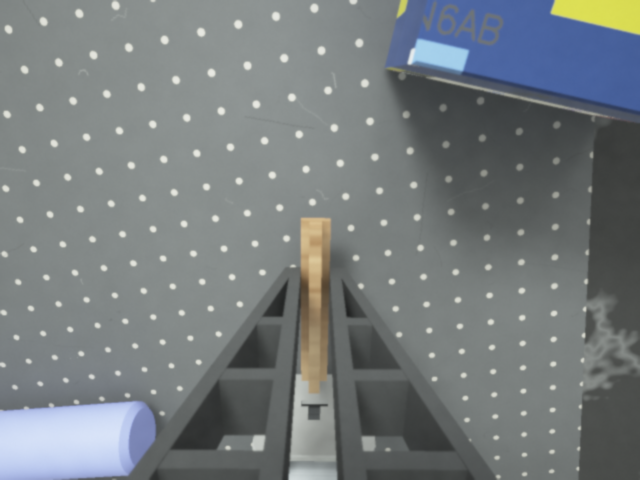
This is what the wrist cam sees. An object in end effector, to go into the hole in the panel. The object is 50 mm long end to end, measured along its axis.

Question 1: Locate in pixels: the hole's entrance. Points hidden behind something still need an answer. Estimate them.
[314, 409]
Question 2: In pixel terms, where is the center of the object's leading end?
[314, 384]
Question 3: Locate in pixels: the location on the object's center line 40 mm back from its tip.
[315, 258]
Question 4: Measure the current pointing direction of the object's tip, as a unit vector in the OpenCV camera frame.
[-0.01, 0.93, 0.36]
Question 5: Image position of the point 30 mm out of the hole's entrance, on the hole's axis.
[310, 320]
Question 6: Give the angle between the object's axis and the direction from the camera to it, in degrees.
50.2°
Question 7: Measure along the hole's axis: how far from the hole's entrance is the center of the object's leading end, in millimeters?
6.7 mm
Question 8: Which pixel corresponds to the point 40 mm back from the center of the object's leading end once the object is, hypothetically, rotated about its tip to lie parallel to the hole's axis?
[308, 258]
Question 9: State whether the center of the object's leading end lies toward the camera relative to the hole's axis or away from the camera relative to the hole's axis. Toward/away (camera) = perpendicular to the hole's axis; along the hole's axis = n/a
Away
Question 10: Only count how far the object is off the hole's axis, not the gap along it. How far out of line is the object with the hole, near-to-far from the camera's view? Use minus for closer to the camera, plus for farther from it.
+2.8 mm
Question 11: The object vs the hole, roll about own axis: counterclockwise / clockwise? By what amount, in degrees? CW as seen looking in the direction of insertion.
Counterclockwise, 2.1°
